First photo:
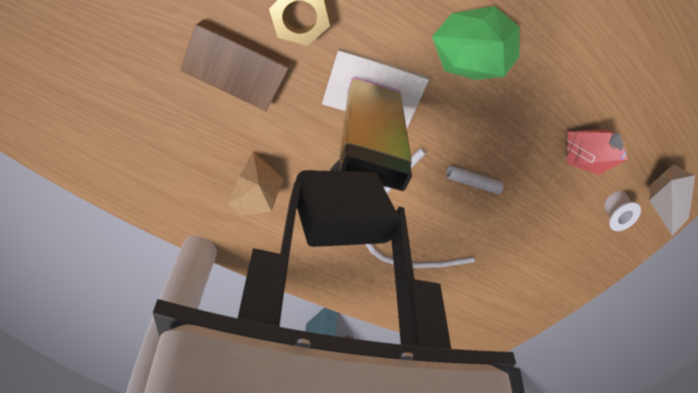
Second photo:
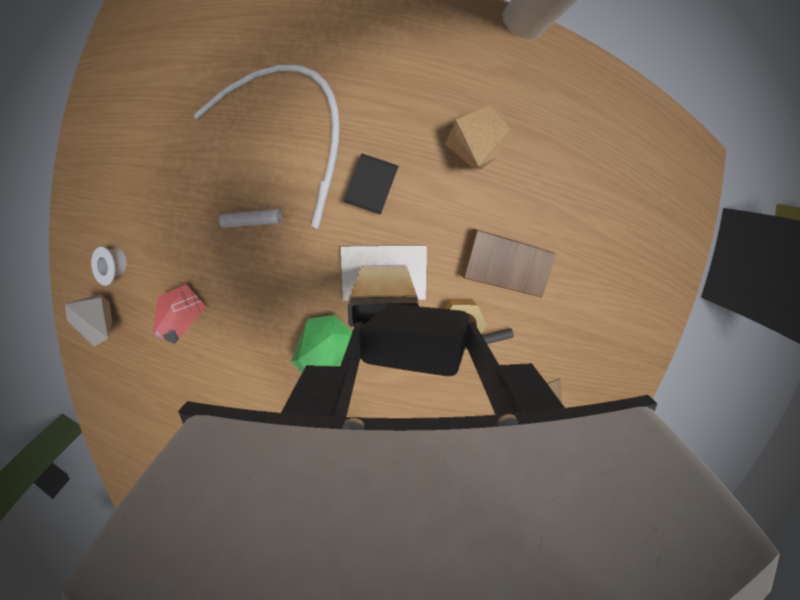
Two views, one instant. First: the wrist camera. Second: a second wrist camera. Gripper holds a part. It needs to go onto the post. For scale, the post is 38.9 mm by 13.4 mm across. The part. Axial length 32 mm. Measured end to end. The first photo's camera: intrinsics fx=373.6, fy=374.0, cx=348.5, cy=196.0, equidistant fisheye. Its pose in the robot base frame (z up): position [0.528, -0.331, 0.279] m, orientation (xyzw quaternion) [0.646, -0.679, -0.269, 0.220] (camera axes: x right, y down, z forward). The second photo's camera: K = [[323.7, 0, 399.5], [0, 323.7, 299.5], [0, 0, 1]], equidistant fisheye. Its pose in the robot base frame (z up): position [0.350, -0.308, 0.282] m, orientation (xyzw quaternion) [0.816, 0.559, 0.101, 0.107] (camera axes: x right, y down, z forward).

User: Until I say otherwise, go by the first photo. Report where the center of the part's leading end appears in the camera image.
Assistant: (336, 184)

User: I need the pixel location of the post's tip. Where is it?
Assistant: (376, 174)

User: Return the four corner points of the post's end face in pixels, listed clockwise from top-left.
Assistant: (345, 155), (413, 174), (404, 192), (338, 174)

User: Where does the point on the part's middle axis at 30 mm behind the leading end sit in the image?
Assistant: (354, 228)

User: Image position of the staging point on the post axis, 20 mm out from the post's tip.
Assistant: (376, 198)

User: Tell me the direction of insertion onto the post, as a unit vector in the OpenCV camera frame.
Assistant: [0.05, -0.65, 0.76]

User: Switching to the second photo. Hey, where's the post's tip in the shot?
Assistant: (383, 315)

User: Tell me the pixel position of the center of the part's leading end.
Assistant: (425, 323)

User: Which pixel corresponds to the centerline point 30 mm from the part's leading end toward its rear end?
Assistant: (408, 349)

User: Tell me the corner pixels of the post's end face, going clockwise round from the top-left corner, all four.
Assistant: (347, 303), (419, 302), (418, 326), (348, 326)

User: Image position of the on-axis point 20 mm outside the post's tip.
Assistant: (383, 328)

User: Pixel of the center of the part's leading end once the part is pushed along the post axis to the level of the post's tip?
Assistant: (422, 312)

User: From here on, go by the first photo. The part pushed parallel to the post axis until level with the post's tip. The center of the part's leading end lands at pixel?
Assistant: (338, 165)

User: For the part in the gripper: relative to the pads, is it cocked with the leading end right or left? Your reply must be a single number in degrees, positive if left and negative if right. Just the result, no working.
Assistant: 18

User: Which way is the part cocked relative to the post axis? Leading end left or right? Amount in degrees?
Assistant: Left, 20 degrees

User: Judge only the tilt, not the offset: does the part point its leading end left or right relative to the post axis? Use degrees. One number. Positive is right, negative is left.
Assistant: -20

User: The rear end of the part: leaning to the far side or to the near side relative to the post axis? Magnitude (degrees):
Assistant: Far side, 5 degrees

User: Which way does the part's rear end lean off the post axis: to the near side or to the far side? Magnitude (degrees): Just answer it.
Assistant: Far side, 5 degrees

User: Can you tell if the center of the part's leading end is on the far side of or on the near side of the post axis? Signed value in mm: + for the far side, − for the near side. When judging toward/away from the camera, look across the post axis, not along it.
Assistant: -4.7

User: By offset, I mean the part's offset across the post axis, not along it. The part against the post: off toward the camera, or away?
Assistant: toward the camera
